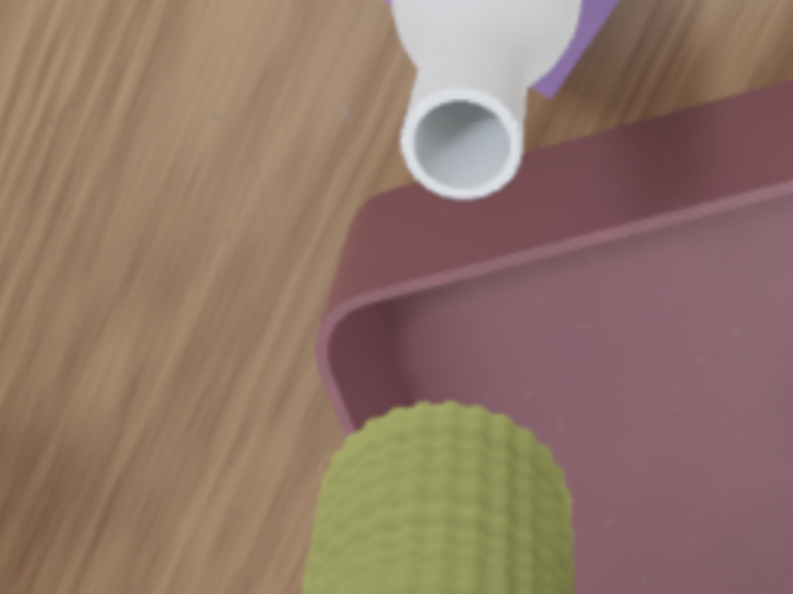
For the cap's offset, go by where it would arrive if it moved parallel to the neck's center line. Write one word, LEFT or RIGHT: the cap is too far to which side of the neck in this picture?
RIGHT
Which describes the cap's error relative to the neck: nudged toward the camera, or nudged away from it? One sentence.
It's nudged toward the camera.
